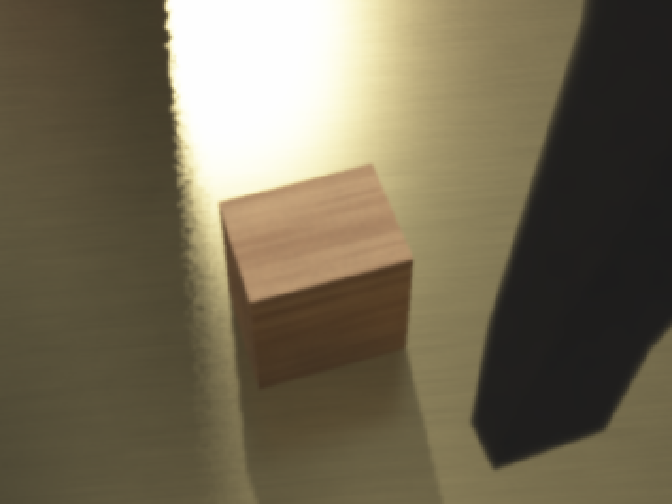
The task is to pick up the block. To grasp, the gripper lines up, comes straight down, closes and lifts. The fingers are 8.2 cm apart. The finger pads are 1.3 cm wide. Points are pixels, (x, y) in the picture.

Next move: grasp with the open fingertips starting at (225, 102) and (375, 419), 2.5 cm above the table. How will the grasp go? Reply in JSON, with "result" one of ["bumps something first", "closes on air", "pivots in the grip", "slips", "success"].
{"result": "success"}
